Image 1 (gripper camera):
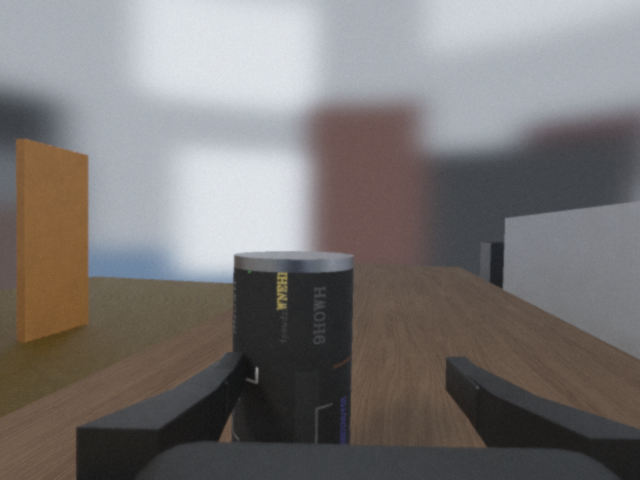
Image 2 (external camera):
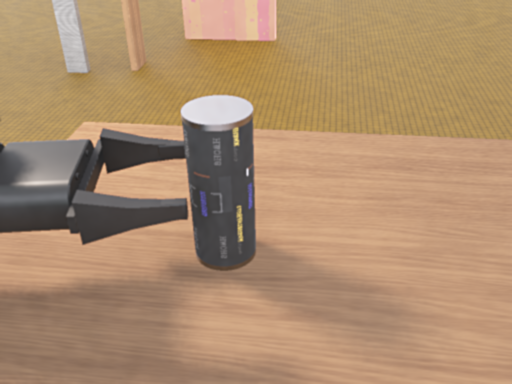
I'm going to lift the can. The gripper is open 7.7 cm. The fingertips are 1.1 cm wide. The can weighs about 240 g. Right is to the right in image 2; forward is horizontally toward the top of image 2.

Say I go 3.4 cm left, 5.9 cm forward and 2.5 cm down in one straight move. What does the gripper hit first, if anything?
Nothing
